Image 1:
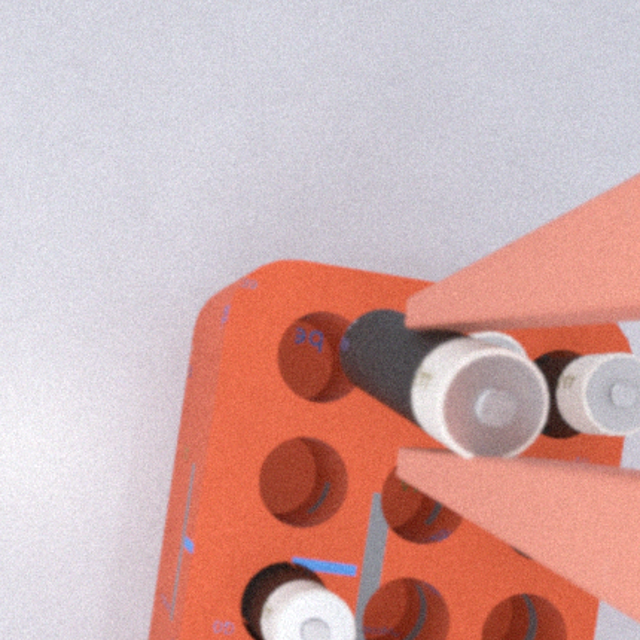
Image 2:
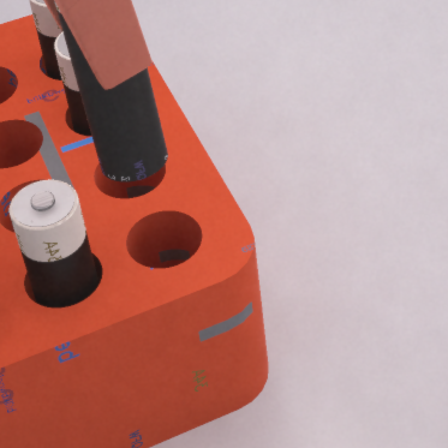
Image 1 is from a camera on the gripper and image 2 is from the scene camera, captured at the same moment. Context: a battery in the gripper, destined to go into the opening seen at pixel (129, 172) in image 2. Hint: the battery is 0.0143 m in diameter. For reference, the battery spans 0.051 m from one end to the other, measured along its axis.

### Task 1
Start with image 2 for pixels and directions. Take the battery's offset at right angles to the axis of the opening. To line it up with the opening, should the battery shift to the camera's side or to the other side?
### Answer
the other side
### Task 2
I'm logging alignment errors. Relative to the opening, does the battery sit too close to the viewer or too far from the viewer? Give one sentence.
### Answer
It sits too close to the viewer.
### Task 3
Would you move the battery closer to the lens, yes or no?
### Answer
No
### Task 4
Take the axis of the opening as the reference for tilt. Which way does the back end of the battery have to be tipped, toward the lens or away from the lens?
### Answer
Toward the lens
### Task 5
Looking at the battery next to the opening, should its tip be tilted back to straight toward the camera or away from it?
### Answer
Its tip should be tilted back away from the camera.
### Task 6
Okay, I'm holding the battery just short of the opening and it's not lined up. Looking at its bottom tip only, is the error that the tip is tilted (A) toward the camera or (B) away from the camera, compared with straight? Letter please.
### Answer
A
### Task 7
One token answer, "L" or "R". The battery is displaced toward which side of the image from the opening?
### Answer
R
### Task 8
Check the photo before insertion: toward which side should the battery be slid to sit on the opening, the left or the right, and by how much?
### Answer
The left, 2 mm
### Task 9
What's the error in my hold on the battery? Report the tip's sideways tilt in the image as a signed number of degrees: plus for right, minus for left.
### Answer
3°
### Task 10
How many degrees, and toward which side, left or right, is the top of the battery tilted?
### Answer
3 degrees, left
